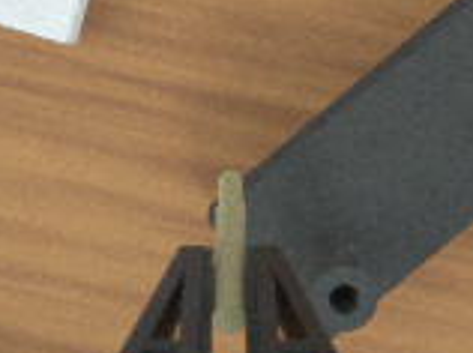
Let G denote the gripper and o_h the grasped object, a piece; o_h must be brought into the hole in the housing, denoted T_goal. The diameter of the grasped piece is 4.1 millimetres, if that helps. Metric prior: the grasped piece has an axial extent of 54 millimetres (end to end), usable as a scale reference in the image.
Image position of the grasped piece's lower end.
(230, 181)

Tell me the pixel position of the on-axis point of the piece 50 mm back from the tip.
(229, 306)

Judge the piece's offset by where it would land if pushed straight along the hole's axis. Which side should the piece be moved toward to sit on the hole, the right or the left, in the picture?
right

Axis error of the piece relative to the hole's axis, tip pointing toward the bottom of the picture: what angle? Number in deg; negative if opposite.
-10

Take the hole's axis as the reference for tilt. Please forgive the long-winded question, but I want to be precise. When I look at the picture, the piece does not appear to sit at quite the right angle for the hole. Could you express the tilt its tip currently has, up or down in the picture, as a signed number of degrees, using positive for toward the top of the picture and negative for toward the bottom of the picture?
+10°

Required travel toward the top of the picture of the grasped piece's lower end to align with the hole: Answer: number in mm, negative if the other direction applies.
-21.1

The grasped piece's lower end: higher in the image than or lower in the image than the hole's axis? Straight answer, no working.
higher

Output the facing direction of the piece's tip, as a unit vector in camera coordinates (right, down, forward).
[-0.02, -0.25, 0.97]

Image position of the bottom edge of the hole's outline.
(344, 314)

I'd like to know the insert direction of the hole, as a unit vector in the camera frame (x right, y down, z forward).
[-0.02, -0.07, 1.00]

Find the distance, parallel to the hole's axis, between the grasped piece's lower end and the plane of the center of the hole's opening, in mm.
1.6 mm

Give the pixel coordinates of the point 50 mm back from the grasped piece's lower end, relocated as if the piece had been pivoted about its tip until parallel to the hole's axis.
(230, 237)

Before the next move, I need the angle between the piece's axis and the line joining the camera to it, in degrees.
18°

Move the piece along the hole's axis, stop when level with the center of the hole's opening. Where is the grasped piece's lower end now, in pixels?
(230, 179)

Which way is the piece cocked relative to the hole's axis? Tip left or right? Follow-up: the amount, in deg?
0°

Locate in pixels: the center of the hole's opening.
(344, 299)

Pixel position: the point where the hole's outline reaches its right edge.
(359, 299)
